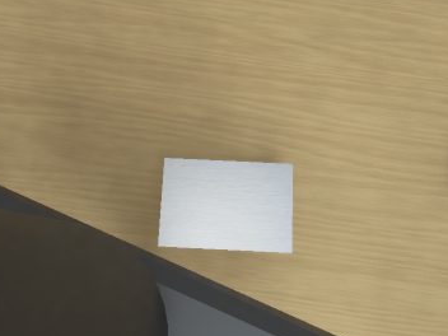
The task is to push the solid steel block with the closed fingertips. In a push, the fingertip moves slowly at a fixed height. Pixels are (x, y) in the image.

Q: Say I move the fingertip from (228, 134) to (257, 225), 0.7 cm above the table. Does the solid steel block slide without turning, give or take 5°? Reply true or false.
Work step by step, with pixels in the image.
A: In the image, it goes mostly down.
The center of mass is at (225, 206).
The push's line passes right of the center of mass.
Pushing down, right of the center of mass, turns it clockwise.
Answer: false
